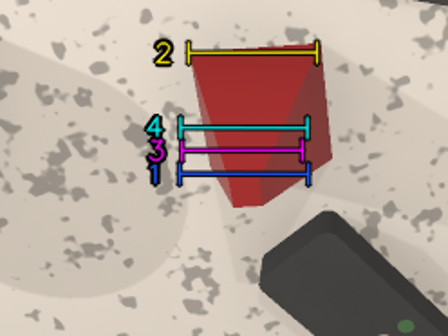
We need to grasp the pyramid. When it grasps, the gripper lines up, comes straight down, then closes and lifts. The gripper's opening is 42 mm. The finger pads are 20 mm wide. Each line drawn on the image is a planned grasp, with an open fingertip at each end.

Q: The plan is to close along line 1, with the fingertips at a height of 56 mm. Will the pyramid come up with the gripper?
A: Yes.
